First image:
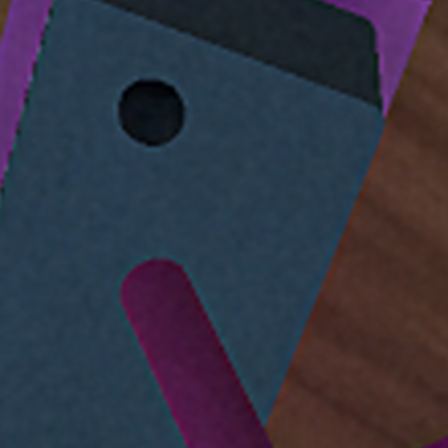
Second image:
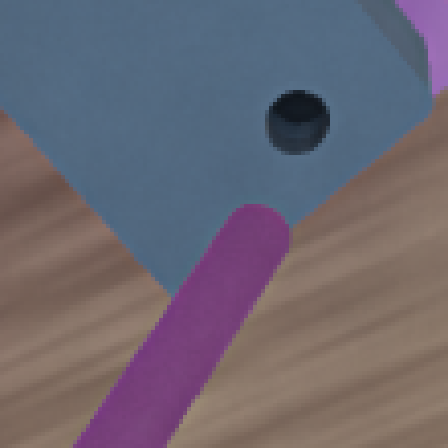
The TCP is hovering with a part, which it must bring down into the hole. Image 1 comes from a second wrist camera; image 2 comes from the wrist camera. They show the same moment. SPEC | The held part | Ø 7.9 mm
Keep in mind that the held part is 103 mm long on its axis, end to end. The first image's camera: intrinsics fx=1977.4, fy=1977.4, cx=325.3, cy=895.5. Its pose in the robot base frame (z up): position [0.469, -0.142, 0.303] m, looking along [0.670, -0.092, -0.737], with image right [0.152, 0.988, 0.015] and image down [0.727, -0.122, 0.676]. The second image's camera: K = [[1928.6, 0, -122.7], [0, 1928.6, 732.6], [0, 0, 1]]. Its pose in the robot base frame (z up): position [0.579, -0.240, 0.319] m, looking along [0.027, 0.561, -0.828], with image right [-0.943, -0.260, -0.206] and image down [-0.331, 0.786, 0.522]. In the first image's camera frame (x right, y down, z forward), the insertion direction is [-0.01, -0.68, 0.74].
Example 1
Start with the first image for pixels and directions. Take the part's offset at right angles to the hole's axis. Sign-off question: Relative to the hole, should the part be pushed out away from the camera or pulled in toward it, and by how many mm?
In toward the camera, 2 mm

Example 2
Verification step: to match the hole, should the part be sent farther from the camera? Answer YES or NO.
NO

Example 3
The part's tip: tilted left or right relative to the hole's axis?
left

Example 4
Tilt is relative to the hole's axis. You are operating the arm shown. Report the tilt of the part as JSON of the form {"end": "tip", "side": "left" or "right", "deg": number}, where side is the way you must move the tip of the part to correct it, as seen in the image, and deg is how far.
{"end": "tip", "side": "right", "deg": 18.9}

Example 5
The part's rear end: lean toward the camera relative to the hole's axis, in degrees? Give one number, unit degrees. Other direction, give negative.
-5.2

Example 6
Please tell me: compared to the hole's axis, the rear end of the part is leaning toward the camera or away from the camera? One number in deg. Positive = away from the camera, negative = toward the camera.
5.2
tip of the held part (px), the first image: [155, 290]
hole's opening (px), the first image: [151, 112]
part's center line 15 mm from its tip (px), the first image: [192, 369]
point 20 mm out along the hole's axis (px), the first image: [143, 177]
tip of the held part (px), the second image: [257, 235]
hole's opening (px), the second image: [297, 122]
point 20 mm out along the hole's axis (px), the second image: [292, 164]
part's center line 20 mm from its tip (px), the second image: [198, 326]
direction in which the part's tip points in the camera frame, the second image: [0.44, -0.65, 0.62]
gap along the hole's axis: 45 mm
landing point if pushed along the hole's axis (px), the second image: [272, 131]
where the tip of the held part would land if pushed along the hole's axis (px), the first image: [172, 130]

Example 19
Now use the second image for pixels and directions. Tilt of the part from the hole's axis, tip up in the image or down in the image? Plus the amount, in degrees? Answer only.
up, 12.7°

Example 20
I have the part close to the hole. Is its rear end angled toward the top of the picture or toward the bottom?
Bottom
